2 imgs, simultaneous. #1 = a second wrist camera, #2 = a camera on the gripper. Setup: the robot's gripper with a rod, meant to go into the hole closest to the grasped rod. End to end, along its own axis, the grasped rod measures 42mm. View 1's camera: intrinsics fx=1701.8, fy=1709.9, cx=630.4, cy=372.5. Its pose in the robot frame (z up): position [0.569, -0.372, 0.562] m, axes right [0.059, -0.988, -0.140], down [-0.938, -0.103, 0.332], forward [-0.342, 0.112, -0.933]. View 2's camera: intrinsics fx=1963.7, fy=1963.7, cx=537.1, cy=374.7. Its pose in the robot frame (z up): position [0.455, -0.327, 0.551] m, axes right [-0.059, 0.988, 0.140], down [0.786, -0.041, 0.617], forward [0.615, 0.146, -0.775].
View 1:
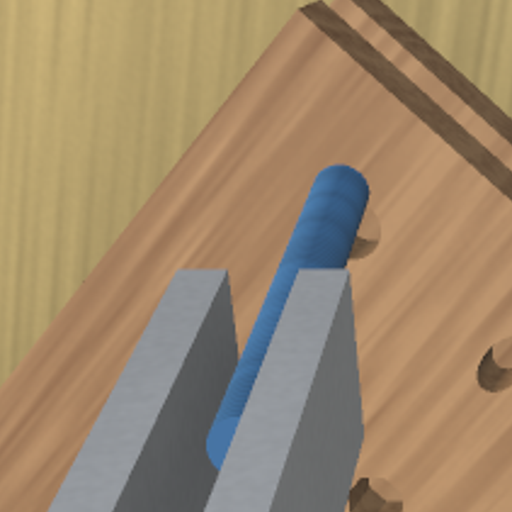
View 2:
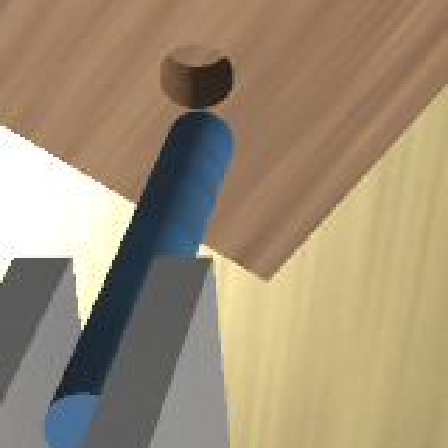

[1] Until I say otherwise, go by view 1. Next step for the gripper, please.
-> Swing the rod's rear end 8° to the left and 9° toward the top of the picture, pivoting on its tip. Move the rod 4 mm toward the bottom of the picture. Then push it straight in.
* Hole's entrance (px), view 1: (350, 229)
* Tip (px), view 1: (341, 190)
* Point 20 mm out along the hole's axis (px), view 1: (275, 295)
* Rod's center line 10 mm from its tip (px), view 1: (323, 239)
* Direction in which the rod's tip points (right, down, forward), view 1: [0.00, -0.49, 0.87]
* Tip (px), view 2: (201, 141)
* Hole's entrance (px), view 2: (196, 77)
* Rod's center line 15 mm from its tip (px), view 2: (167, 225)
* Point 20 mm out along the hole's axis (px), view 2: (198, 228)
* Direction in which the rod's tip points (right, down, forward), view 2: [0.00, -0.49, 0.87]
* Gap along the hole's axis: 2 mm
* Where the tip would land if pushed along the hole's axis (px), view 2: (200, 124)
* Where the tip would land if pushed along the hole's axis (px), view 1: (349, 184)
